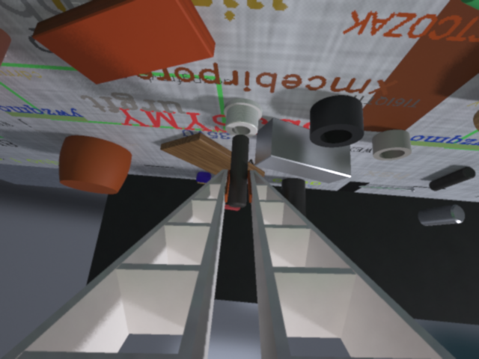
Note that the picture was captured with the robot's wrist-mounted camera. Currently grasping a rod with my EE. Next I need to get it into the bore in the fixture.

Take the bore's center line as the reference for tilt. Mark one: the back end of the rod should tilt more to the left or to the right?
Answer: left
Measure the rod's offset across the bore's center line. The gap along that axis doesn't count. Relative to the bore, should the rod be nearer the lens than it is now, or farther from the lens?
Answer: Nearer
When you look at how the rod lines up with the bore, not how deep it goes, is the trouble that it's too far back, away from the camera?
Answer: Yes
